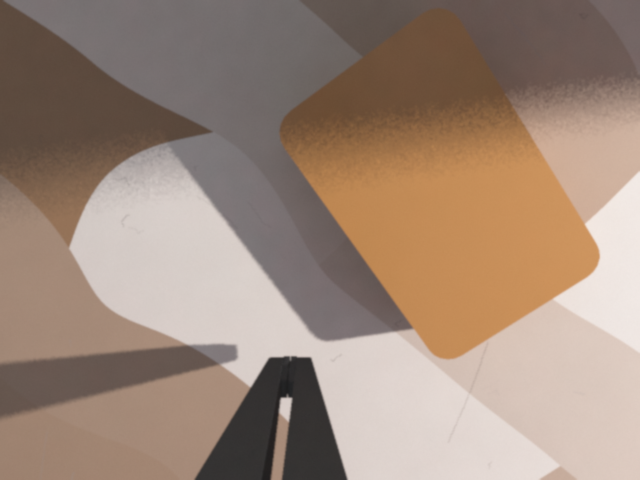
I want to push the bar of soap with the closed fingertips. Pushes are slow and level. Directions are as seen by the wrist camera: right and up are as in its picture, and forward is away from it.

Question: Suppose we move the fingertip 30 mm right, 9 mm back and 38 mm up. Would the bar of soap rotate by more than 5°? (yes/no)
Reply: no

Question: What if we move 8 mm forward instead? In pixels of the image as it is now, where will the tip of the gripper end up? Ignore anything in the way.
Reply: (292, 357)
